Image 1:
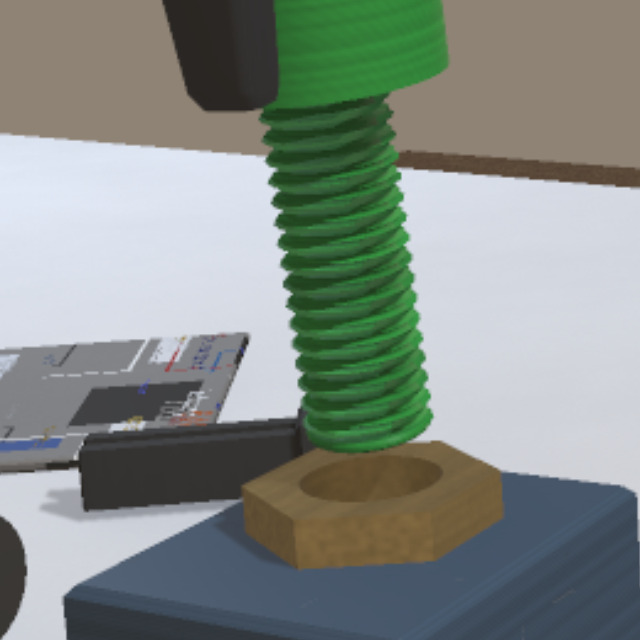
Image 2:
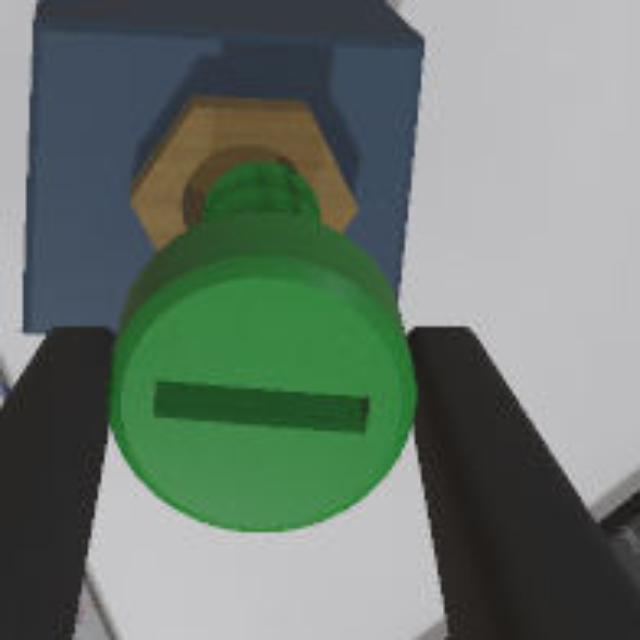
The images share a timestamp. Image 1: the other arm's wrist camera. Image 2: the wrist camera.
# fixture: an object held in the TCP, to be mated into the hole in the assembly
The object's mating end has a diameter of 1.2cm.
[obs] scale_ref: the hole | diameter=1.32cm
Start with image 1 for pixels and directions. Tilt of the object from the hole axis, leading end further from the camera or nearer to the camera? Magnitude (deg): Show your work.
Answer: Leading end at [370, 429]
30 mm back along its center line: [325, 114]
If it were straight, that would be at [345, 106]
The difference has a component of 3.9 px nearer to the camera
At about 1.43 px/mm, that's 3.9 / 1.43 = 2.7 mm
Its rear end leans asin(2.7 / 30) = 5° that way, so its leading end points further from the camera
Answer: further, 5°
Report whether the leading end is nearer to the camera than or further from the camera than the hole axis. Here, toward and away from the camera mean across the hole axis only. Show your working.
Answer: Image 1: leading end at [370, 429], hole at [371, 478]
Image 2: leading end at [261, 214], hole at [245, 205]
Let g be the gap along the axis, d the offset away from image 1's camera, and s the offset to the right in image 1
s ≈ 0.3 mm
In image 1 it looks 4.4 mm out along the axis: 0.95 g + 0.31 d = 4.4
In image 2 it looks 1.2 mm across the axis (right is positive): 0.97 d + 0.26 s = 1.2
Solving: g = 4.3 mm, d = 1.2 mm
Answer: further
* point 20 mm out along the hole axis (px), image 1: [354, 265]
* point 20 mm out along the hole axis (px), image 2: [267, 274]
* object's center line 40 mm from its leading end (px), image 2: [261, 380]
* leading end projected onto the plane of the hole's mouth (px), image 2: [256, 201]
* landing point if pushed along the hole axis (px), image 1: [373, 473]
